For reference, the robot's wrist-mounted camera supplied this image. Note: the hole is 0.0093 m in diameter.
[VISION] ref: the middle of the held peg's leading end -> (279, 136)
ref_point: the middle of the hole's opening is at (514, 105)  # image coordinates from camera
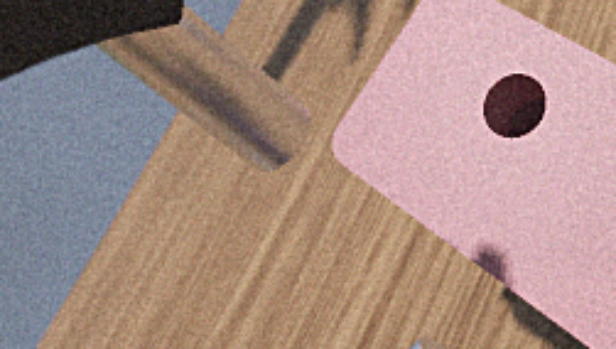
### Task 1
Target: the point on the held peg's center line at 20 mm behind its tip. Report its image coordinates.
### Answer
(154, 36)
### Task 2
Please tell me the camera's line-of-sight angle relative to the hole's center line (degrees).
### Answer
25 degrees
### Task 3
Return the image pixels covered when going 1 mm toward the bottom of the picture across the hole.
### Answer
6.8
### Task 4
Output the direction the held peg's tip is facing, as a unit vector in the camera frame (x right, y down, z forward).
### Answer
[0.70, 0.59, 0.41]
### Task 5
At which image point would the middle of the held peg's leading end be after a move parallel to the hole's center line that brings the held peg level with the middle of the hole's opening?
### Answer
(392, 199)
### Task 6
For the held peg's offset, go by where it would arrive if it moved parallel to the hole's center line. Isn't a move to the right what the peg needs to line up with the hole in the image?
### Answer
Yes
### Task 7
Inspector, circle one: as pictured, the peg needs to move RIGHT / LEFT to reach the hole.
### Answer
Right
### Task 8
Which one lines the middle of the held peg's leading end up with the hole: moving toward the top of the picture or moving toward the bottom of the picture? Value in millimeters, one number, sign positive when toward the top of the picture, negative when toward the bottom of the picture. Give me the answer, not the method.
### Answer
8.8
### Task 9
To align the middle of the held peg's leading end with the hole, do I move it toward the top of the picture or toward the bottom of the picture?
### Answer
Up
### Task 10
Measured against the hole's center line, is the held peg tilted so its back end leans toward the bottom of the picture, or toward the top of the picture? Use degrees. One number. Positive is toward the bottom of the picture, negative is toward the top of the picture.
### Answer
-18
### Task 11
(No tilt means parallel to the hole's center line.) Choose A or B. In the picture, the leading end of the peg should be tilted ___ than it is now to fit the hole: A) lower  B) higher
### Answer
B
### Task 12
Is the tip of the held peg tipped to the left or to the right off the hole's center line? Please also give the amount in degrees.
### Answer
Right, 9 degrees
